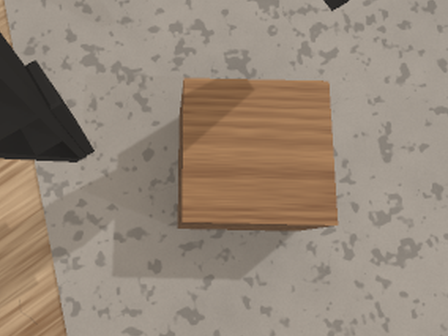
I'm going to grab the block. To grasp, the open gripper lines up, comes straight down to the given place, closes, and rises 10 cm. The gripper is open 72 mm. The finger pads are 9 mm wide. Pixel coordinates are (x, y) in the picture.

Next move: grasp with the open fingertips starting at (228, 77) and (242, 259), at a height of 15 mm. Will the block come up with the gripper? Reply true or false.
true
